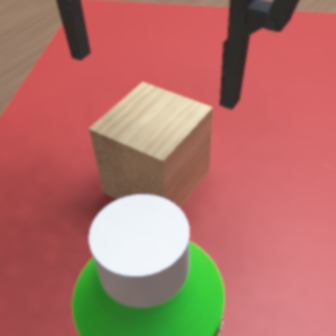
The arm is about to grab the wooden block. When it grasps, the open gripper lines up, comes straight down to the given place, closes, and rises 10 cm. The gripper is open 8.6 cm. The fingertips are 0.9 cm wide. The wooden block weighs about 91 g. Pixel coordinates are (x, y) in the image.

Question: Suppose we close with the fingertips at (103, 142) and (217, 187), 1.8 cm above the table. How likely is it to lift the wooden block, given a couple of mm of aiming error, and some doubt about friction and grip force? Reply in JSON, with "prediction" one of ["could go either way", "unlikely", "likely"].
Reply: {"prediction": "likely"}
